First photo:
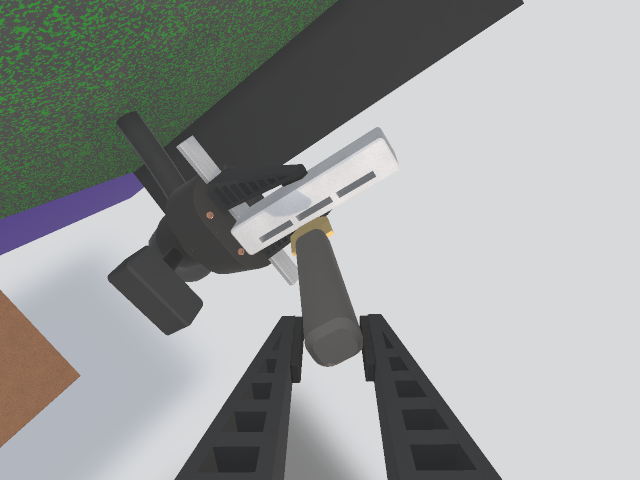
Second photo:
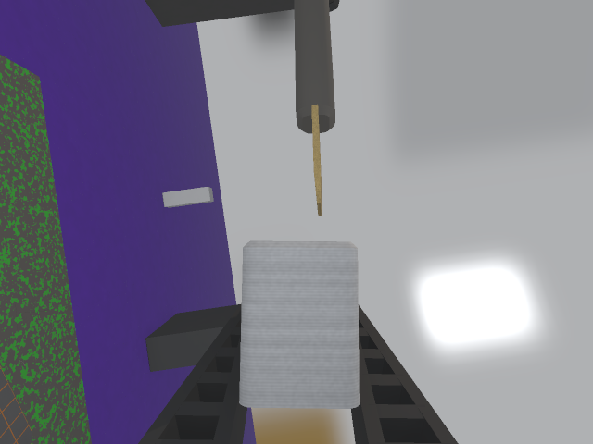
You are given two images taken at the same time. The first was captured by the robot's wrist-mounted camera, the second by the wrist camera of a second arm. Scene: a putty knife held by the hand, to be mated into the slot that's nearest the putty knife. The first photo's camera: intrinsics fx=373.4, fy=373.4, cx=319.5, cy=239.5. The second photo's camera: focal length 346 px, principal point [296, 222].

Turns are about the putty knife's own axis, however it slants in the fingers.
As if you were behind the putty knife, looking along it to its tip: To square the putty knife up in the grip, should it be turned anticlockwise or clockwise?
Clockwise
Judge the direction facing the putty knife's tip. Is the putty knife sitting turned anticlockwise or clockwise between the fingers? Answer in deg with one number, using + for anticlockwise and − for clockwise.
-27.3
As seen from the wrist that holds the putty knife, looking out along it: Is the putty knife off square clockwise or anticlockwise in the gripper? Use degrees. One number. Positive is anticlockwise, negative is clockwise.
27.3
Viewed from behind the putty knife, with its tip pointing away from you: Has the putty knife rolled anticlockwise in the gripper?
Yes
